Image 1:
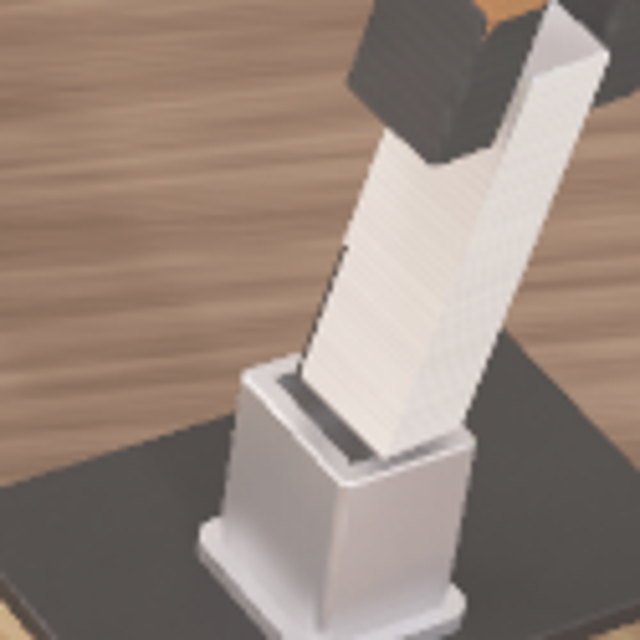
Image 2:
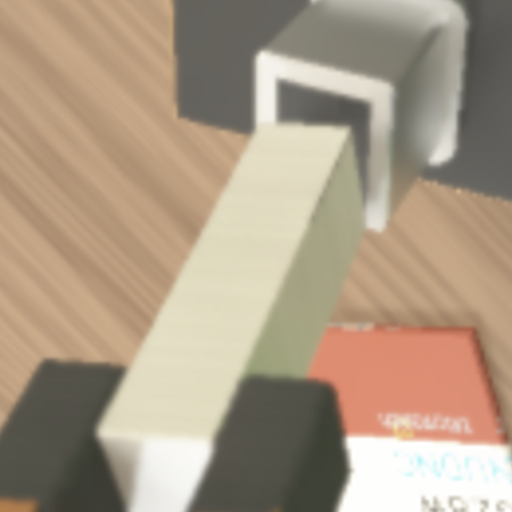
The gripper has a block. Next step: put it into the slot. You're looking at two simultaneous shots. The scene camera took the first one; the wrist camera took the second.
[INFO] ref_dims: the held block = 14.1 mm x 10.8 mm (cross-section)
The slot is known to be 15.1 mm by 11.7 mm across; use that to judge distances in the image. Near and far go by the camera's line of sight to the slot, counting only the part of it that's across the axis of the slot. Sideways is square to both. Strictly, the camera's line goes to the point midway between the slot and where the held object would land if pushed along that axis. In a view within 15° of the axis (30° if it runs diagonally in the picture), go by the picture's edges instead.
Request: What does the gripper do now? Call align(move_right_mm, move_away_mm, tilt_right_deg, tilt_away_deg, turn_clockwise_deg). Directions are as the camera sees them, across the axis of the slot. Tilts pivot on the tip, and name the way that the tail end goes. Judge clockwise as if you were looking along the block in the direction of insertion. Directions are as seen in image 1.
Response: align(-1.7, 1.8, -9, 1, 9)
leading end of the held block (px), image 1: (377, 400)
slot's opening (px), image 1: (359, 405)
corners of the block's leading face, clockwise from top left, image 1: (295, 372), (371, 341), (459, 429), (383, 461)
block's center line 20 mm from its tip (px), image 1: (432, 259)
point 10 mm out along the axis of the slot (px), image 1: (371, 331)
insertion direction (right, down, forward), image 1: [-0.19, 0.75, 0.64]
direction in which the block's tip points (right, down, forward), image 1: [-0.34, 0.70, 0.63]
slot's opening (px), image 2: (322, 145)
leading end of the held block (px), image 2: (315, 173)
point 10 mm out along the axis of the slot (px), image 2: (291, 184)
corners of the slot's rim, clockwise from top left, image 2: (276, 77), (372, 101), (366, 210), (275, 188)
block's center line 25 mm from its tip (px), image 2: (254, 307)
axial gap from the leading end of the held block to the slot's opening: 2.5 mm
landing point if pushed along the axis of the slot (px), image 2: (323, 164)
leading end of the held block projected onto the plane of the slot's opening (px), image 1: (374, 419)
